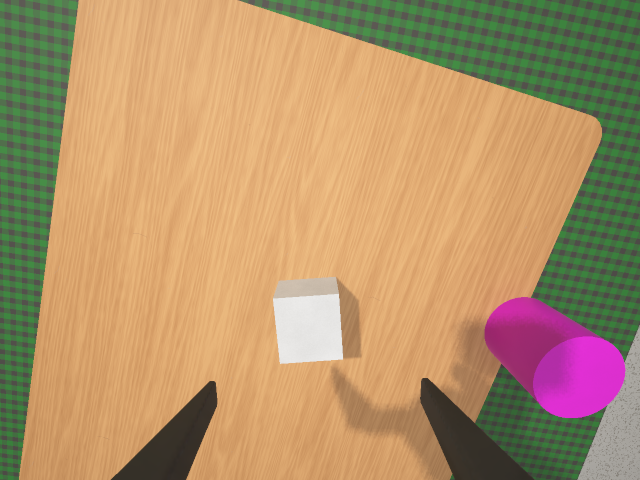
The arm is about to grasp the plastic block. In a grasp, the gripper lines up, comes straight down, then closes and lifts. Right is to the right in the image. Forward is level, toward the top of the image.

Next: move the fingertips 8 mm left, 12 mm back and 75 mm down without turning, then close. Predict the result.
The fingers miss it, and close on air.

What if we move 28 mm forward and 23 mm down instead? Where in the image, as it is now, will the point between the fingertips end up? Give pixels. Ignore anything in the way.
(318, 303)

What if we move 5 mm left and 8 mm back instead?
(306, 408)

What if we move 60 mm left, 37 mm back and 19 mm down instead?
(194, 433)

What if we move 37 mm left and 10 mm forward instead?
(226, 370)

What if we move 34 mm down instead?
(318, 346)

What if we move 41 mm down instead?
(318, 340)

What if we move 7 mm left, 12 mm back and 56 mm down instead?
(305, 346)

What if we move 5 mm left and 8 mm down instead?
(308, 379)
